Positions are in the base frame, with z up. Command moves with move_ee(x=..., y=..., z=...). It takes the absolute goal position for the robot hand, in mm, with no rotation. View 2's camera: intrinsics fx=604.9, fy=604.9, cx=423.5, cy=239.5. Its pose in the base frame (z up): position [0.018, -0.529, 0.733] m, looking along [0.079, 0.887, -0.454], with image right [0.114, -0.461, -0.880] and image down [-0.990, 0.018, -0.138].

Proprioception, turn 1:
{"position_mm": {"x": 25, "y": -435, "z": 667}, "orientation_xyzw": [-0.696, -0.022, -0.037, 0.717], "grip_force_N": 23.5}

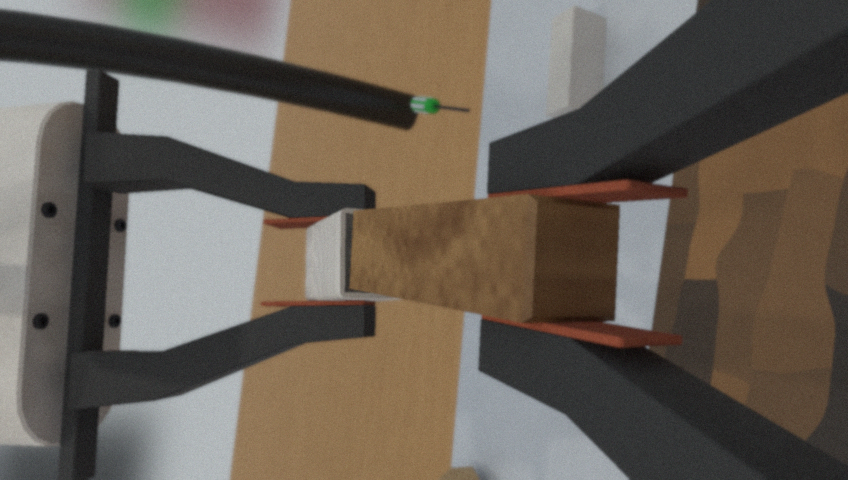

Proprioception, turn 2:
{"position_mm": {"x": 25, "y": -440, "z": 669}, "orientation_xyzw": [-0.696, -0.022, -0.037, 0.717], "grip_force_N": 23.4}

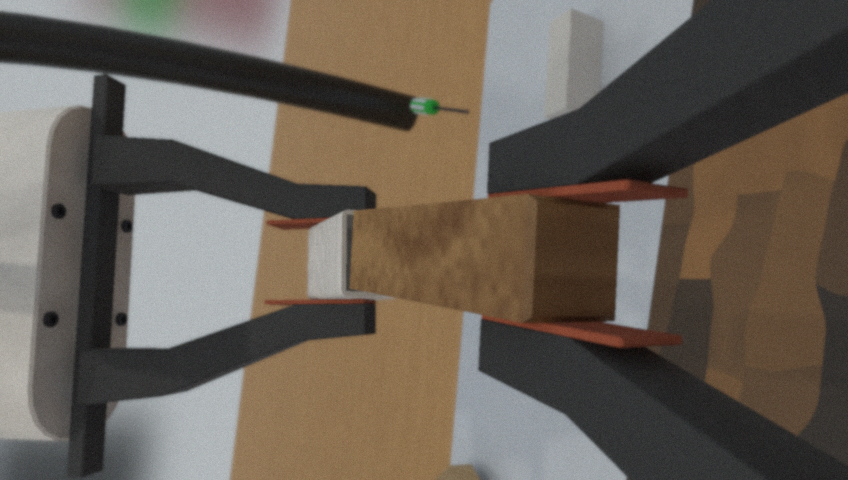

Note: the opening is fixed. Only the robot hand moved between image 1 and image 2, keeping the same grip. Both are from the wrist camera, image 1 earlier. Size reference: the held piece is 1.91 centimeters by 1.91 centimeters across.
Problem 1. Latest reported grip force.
23.4 N
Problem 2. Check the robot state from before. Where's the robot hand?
{"x": 25, "y": -440, "z": 669}
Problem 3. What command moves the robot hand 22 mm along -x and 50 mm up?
move_ee(x=3, y=-440, z=719)
